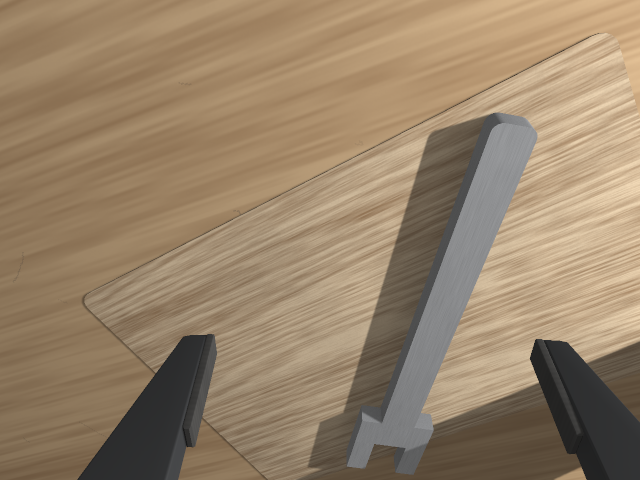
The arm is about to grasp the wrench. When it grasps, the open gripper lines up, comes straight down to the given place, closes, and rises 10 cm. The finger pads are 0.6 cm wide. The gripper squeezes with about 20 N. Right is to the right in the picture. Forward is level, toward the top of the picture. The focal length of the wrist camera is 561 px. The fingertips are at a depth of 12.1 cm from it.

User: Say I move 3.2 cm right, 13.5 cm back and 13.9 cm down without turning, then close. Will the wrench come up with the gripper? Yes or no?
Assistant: Yes

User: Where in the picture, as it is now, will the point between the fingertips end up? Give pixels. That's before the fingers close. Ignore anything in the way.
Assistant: [403, 344]

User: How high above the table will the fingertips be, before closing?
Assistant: 0.7 cm

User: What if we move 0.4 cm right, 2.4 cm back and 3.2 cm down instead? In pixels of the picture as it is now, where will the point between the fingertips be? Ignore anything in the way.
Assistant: [374, 327]
